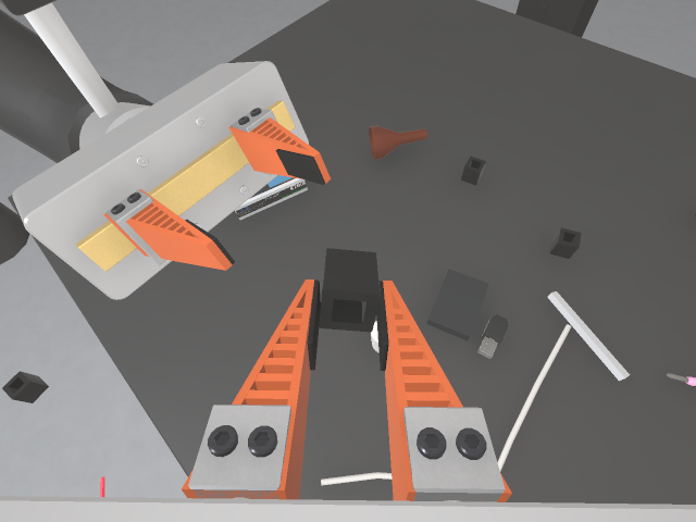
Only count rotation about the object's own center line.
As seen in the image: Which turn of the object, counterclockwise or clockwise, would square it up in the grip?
Counterclockwise
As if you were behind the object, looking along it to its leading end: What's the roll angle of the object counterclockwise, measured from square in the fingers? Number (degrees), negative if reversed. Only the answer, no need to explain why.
-6
